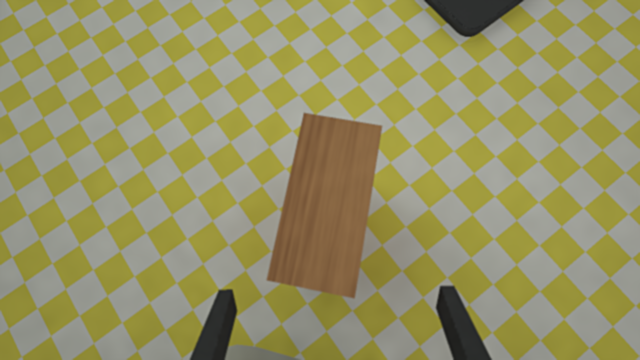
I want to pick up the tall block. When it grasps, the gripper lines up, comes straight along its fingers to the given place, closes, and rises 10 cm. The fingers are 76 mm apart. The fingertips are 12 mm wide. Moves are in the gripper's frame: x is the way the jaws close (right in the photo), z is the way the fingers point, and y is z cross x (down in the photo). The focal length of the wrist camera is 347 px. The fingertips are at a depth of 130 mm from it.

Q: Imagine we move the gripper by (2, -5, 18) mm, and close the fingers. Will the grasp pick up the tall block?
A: Yes.
